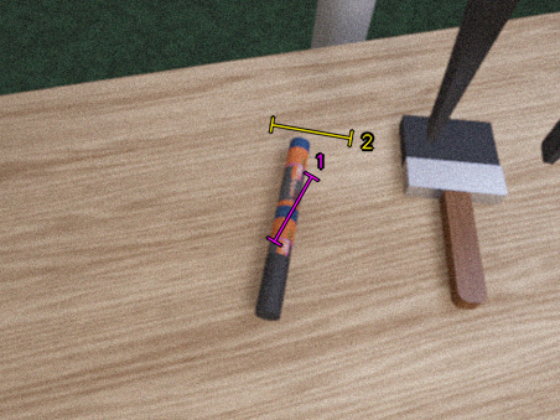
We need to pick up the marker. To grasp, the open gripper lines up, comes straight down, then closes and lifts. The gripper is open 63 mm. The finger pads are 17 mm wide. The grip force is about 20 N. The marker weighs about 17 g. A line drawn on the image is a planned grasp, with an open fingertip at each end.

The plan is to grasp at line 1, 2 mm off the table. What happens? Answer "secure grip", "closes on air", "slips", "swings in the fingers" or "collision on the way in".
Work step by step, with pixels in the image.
Open fingertips: (274, 241) and (311, 176)
Way in: a finger hits the marker at (282, 234).
Answer: collision on the way in
